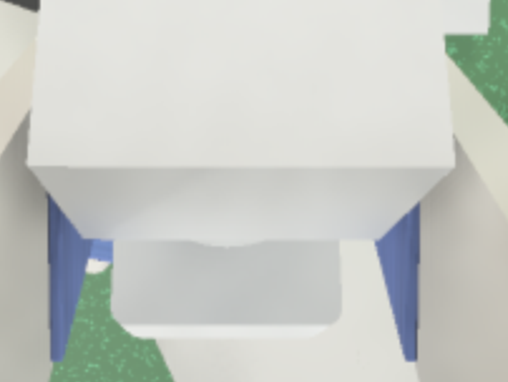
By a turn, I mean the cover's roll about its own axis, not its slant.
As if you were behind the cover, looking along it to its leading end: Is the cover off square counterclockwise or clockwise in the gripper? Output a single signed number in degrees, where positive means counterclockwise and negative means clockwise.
0
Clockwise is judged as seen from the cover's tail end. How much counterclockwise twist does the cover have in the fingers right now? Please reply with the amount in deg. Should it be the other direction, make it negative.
0
